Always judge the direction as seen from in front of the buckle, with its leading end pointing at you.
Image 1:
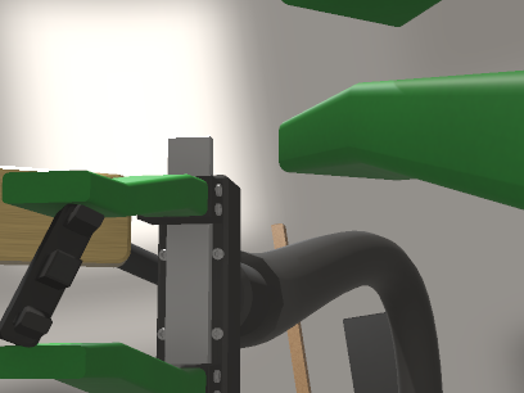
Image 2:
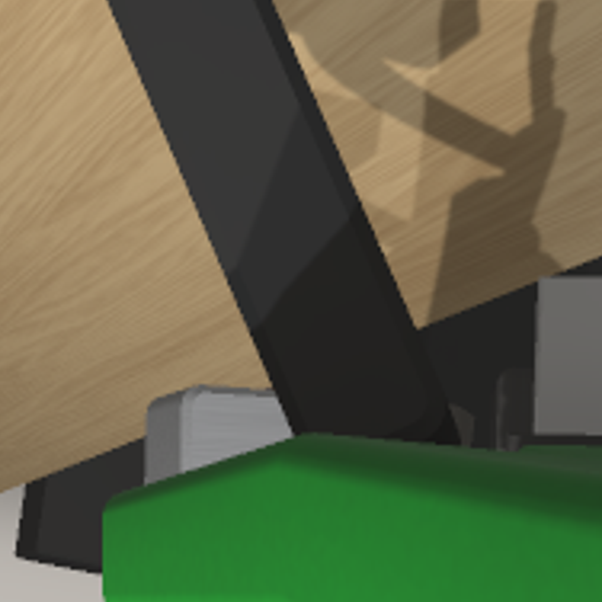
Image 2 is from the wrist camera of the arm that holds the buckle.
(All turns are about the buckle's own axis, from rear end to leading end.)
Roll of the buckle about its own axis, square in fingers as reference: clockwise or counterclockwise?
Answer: Clockwise
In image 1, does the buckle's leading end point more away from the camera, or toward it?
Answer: Toward
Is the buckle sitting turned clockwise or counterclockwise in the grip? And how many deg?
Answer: 23° clockwise
